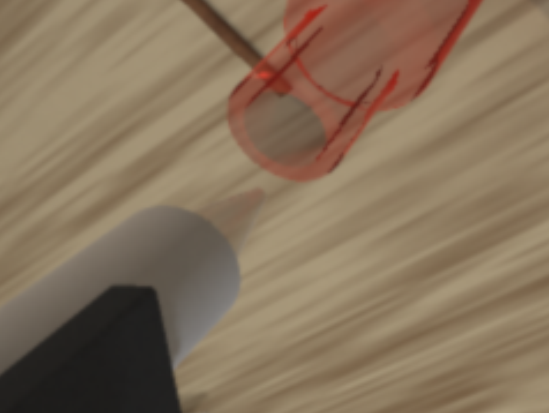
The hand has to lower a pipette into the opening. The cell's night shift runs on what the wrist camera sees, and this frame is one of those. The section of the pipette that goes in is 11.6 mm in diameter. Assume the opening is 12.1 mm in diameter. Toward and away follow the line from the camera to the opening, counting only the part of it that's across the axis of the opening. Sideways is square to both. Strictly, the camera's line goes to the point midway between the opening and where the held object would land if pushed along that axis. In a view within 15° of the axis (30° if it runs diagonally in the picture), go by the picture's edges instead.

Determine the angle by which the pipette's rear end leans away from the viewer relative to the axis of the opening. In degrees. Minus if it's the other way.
-13

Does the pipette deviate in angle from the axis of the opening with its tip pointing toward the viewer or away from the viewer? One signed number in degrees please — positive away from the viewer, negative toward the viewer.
13

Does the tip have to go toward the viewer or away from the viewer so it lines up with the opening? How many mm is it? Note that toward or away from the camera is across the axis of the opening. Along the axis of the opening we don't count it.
toward, 8.5 mm

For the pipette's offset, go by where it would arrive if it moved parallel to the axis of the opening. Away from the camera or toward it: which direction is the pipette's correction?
Toward the camera.
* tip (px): [258, 195]
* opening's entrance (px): [284, 130]
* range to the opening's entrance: 13.5 cm
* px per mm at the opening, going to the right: 7.5
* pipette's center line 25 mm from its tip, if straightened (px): [165, 312]
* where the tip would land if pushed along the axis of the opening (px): [272, 178]
